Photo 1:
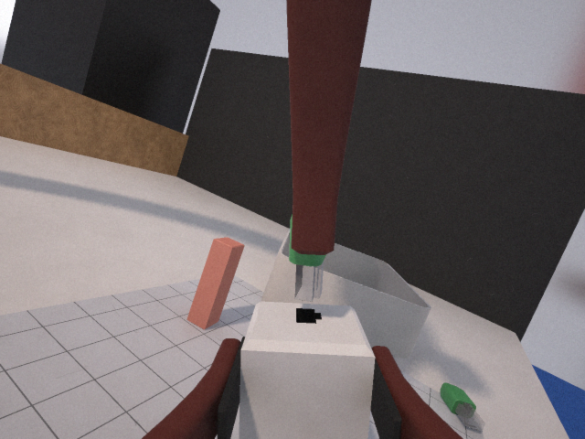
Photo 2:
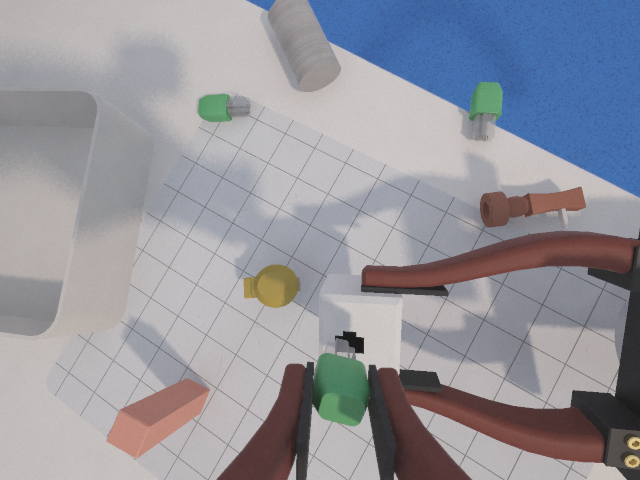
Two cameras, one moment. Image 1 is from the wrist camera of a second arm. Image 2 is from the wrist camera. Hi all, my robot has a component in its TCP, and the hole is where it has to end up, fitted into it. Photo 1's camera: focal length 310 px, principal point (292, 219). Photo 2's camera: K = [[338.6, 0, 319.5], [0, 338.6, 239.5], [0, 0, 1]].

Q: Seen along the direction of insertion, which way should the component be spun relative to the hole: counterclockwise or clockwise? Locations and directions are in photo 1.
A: It should be spun counterclockwise.

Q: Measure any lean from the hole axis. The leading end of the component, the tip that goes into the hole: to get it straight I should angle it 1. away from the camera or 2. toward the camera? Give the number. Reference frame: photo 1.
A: 2

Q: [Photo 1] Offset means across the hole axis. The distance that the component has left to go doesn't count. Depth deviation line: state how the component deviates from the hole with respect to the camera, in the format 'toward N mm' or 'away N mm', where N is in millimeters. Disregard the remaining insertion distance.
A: away 4 mm
